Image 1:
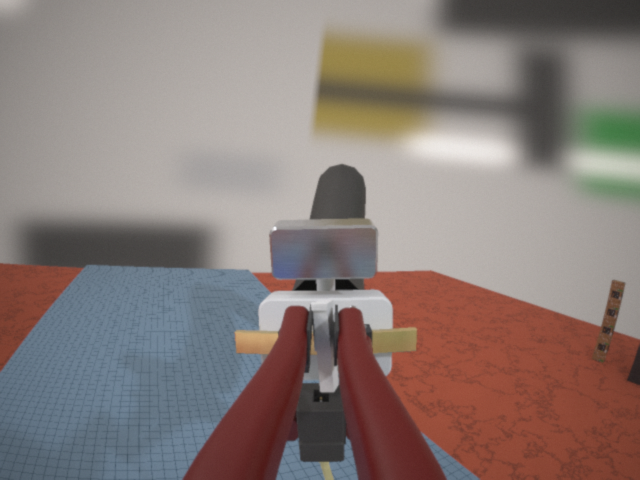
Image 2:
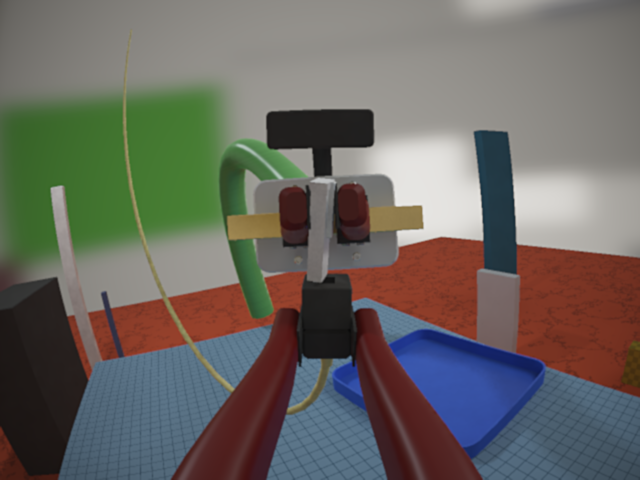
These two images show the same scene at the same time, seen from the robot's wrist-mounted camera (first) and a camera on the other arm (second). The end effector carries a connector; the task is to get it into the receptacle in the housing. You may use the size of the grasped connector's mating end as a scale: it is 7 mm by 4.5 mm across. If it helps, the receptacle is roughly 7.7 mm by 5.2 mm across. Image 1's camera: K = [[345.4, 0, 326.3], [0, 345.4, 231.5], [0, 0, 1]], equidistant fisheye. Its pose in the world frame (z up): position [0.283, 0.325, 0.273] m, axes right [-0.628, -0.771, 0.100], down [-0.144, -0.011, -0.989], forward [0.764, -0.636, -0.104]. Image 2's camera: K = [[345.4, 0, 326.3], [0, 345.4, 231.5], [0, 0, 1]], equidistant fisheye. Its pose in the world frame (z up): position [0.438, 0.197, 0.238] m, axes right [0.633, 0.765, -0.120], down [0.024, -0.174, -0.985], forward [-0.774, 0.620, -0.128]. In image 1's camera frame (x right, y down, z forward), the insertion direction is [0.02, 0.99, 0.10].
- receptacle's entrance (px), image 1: (320, 395)
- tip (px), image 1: (329, 388)
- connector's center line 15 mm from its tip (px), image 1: (326, 346)
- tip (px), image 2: (317, 277)
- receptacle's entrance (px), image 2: (326, 280)
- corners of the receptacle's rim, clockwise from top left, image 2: (318, 277), (334, 277), (335, 283), (318, 283)
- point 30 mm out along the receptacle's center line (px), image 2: (326, 182)
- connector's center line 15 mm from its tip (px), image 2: (319, 230)
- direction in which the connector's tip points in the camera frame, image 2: [-0.06, 0.96, 0.29]
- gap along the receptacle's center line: 1.4 mm
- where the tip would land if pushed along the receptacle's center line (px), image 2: (317, 282)
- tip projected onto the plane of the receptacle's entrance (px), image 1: (329, 392)

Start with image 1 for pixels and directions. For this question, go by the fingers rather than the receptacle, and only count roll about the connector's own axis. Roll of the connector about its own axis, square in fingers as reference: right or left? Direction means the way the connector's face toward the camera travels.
left

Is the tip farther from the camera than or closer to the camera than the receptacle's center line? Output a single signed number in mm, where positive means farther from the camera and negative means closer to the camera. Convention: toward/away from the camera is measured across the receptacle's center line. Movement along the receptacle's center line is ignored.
+2.1

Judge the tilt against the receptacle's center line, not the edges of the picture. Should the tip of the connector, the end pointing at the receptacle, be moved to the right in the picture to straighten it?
No

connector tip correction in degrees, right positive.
-3

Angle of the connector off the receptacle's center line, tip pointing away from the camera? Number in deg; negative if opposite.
-9

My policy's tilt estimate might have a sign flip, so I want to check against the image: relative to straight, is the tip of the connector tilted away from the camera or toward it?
The tip is tilted toward the camera.

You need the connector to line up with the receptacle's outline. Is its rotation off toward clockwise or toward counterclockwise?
It's off toward clockwise.

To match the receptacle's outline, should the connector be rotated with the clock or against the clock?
against

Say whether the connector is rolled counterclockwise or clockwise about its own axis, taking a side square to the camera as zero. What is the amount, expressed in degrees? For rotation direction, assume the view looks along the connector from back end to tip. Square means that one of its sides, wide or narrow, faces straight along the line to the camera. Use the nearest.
16 deg clockwise

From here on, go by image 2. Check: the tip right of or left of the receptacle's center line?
left

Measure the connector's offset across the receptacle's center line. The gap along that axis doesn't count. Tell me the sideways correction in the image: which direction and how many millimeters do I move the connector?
Right, 3.0 mm

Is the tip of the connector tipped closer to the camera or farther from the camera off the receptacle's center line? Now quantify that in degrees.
9 deg farther

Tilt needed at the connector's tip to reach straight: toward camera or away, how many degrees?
Toward, 9°
